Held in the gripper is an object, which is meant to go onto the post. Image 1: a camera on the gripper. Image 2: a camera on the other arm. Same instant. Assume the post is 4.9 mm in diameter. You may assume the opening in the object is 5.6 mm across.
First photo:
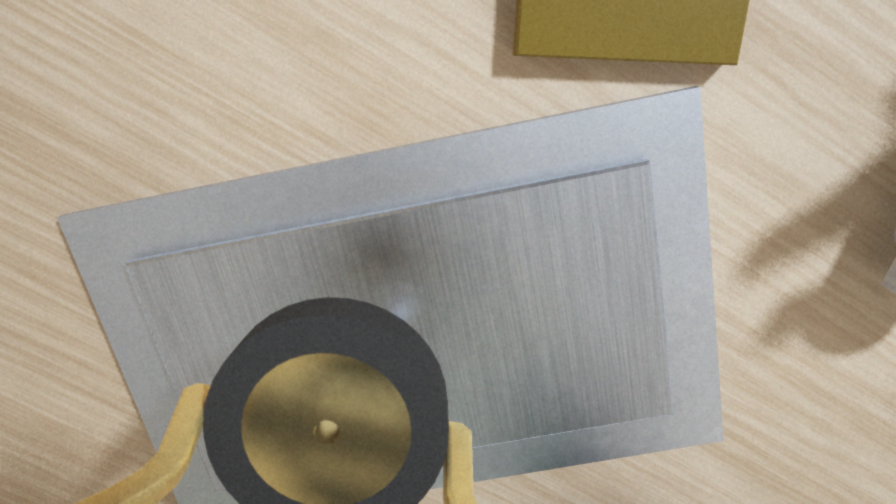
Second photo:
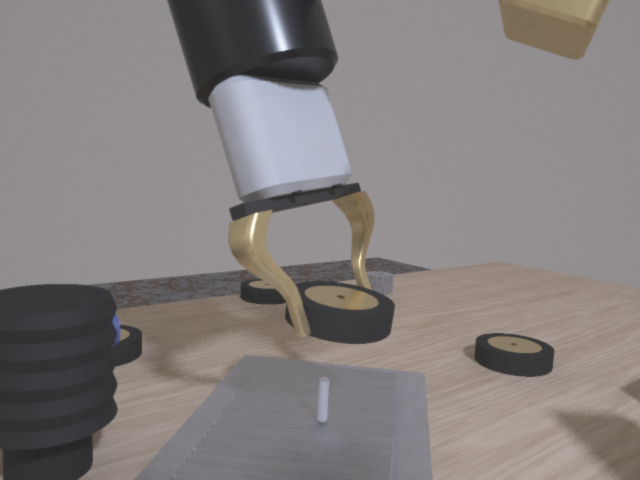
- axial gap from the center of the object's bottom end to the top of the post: 25.1 mm
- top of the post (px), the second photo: (324, 377)
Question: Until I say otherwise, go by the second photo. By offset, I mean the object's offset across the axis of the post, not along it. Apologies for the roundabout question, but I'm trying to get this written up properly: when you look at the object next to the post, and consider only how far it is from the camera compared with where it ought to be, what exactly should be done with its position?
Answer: Move it closer to the camera
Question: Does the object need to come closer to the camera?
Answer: Yes.
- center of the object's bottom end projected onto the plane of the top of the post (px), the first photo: (352, 352)
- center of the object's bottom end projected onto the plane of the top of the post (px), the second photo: (335, 371)
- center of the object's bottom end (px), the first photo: (336, 402)
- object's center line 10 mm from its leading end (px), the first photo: (329, 423)
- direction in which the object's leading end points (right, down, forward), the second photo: [-0.13, 0.97, 0.19]
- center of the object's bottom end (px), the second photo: (337, 323)
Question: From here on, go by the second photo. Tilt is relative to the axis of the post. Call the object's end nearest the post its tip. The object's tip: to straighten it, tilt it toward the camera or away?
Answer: Toward, by 3°.
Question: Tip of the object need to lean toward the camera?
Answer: Yes
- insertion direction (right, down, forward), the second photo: [-0.05, 0.99, 0.13]
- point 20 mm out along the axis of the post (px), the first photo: (381, 398)
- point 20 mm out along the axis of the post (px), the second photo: (326, 338)
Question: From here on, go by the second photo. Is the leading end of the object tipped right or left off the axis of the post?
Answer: left
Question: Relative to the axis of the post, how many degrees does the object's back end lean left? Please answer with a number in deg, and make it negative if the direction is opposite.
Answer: -5
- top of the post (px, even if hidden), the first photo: (389, 359)
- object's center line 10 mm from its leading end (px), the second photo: (340, 304)
